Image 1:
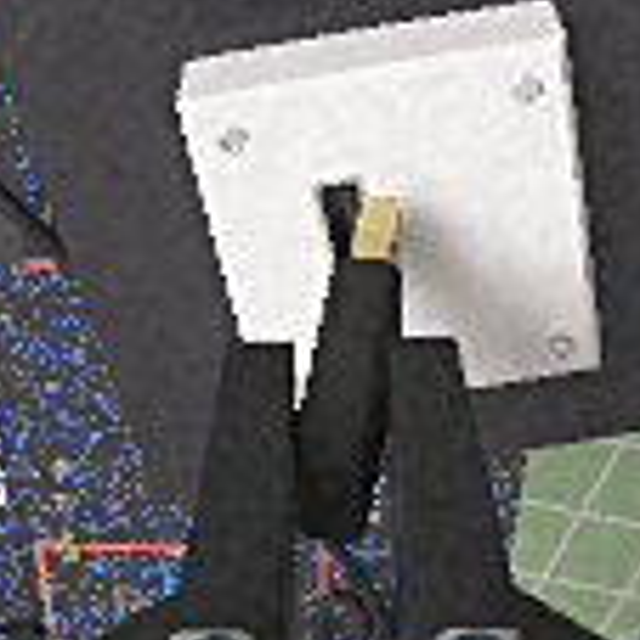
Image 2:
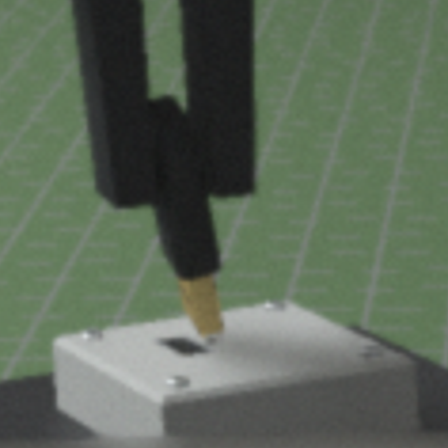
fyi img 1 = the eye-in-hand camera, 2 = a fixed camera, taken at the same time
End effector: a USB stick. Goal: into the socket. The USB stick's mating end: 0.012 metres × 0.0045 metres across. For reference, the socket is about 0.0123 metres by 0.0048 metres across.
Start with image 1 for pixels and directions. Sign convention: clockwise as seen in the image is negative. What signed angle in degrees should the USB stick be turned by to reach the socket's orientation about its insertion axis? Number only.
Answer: 10
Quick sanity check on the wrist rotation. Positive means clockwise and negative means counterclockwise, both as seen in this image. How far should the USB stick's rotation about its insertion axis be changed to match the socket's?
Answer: -10°
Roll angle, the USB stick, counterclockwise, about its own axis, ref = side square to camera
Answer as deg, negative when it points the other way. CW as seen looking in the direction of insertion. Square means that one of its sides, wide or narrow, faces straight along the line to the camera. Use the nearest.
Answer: 8
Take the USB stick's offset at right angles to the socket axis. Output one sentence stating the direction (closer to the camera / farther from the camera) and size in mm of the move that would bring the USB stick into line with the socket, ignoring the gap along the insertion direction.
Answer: Move it 1 mm farther from the camera.
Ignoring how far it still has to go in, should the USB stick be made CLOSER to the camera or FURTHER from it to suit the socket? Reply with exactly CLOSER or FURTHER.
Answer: FURTHER
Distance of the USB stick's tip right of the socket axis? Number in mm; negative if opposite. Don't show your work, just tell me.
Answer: 4
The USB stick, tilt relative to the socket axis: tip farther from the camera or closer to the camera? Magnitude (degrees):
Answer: 12° closer
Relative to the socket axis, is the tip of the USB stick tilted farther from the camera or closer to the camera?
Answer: closer
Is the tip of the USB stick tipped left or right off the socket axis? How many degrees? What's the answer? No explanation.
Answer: 10° right
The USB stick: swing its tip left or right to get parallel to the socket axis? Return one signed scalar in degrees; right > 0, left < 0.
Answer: -10
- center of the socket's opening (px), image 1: [346, 226]
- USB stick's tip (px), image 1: [382, 231]
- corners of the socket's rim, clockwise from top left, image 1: [317, 187], [356, 180], [374, 264], [336, 270]
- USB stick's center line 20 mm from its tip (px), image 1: [358, 353]
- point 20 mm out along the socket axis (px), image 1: [348, 317]
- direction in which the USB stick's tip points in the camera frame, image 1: [0.13, -0.70, 0.70]
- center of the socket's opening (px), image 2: [183, 346]
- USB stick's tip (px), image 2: [204, 320]
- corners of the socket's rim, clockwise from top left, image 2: [157, 341], [182, 337], [210, 351], [184, 355]
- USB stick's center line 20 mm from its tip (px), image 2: [184, 220]
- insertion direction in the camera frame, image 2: [0.08, 0.99, 0.13]
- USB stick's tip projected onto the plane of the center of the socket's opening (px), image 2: [205, 341]
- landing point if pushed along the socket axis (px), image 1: [381, 216]
